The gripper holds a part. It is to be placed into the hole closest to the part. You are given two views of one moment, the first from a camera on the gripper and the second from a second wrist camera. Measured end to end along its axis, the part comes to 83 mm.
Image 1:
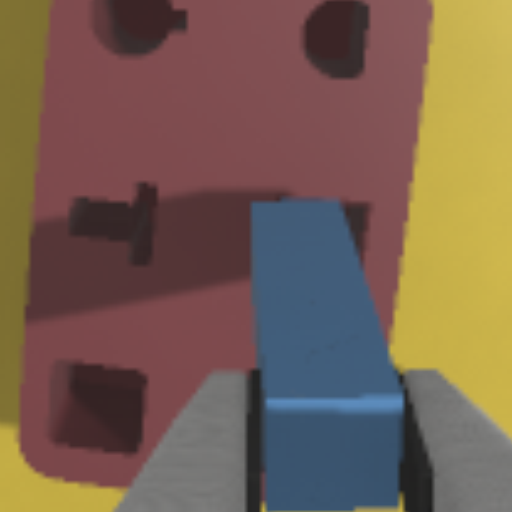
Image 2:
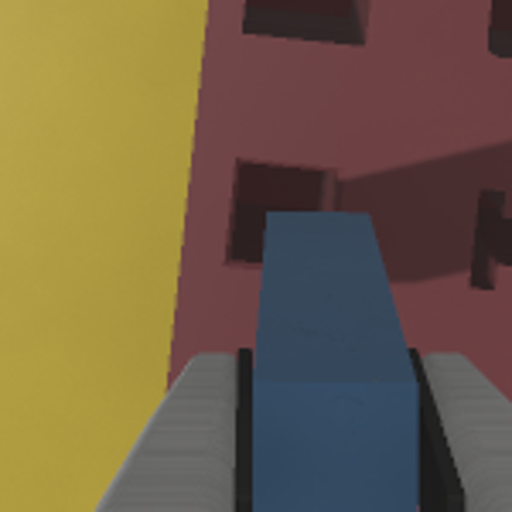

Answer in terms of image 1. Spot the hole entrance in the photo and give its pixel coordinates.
[318, 243]

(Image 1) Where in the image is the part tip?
[295, 241]

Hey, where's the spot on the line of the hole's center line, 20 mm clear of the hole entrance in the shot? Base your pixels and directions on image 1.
[324, 271]

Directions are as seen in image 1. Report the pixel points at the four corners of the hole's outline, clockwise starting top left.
[280, 198], [366, 206], [356, 287], [271, 280]

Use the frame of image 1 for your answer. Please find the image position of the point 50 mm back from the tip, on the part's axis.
[314, 348]

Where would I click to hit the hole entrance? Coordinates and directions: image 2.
[284, 217]

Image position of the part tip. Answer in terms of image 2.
[317, 264]

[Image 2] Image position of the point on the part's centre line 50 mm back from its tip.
[326, 361]

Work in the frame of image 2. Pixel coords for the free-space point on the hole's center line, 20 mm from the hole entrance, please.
[287, 253]

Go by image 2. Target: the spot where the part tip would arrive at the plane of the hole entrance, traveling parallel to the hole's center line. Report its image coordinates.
[314, 240]

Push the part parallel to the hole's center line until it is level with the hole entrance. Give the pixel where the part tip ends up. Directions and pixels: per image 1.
[293, 225]

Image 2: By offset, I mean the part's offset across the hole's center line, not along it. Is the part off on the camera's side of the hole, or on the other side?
the other side

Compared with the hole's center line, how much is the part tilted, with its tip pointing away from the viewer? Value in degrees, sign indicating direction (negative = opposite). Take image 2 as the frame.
5

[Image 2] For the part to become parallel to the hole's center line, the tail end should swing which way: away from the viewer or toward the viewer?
away

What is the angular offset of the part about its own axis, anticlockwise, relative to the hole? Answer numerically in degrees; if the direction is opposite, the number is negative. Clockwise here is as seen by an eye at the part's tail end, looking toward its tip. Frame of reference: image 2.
6

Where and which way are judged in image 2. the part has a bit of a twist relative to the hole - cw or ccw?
ccw

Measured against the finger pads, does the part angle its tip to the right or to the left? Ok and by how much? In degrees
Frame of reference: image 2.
right, 2 degrees

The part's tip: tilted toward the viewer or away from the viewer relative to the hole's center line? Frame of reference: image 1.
toward

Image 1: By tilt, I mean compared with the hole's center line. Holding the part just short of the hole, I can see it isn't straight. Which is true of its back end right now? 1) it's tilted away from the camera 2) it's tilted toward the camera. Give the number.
1

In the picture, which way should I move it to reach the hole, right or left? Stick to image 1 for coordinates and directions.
right
